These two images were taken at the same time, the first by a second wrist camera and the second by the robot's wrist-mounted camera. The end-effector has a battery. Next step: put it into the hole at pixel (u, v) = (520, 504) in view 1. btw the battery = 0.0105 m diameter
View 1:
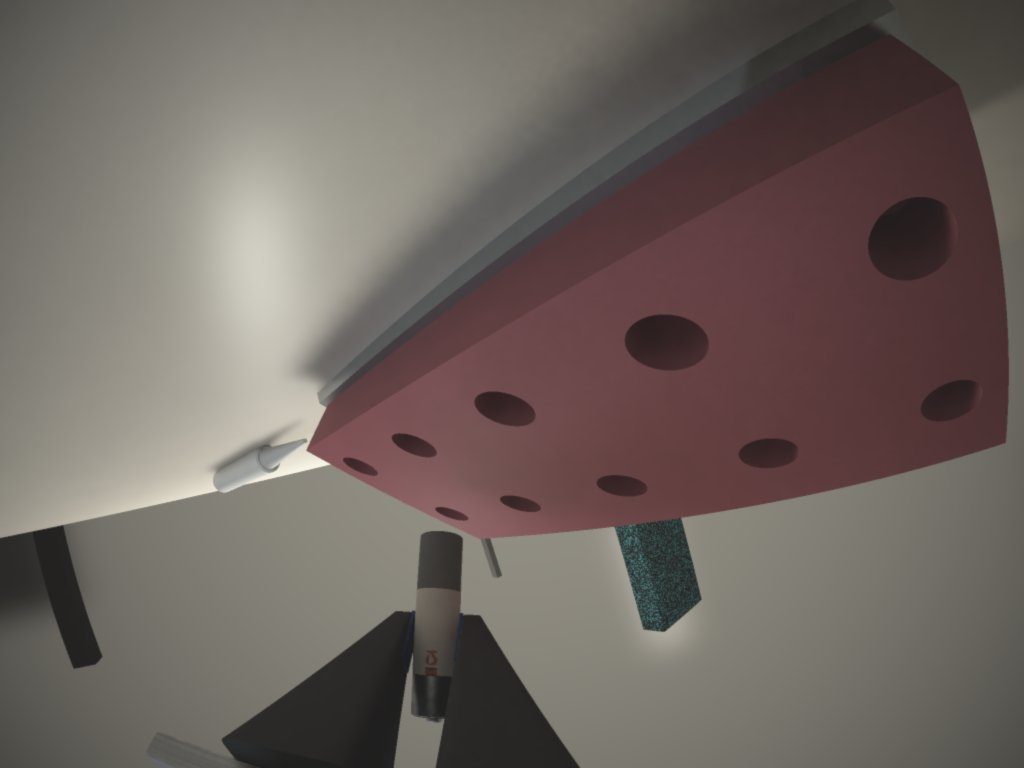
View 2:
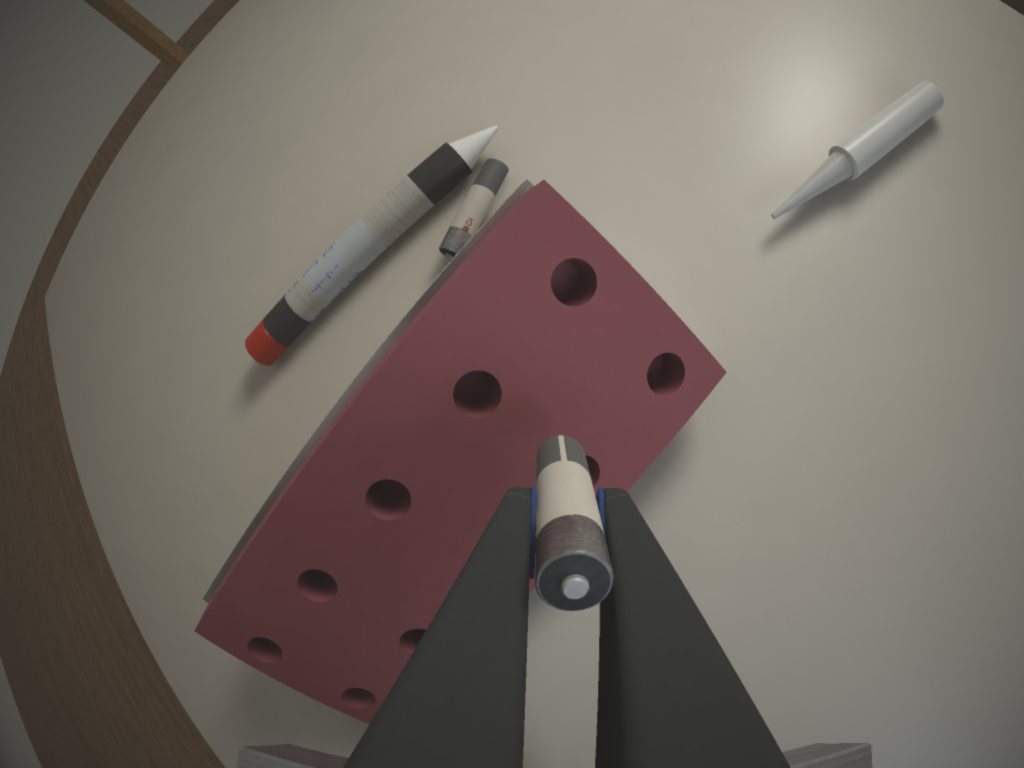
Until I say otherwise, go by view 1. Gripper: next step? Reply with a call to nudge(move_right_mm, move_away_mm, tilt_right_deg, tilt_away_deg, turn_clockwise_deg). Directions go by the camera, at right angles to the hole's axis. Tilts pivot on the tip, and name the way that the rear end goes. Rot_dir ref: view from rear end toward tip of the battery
nudge(17.1, 8.1, -14, 3, 0)
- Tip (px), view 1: [441, 536]
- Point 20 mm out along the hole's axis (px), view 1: [502, 573]
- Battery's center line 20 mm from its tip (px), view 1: [437, 616]
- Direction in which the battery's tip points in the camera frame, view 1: [0.00, -0.83, 0.55]
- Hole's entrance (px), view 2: [477, 394]
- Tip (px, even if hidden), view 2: [560, 457]
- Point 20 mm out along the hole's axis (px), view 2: [489, 419]
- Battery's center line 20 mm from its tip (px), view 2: [565, 500]
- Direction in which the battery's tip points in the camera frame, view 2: [0.04, -0.25, 0.97]
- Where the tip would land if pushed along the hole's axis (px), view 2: [541, 432]
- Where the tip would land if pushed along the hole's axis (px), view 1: [461, 476]
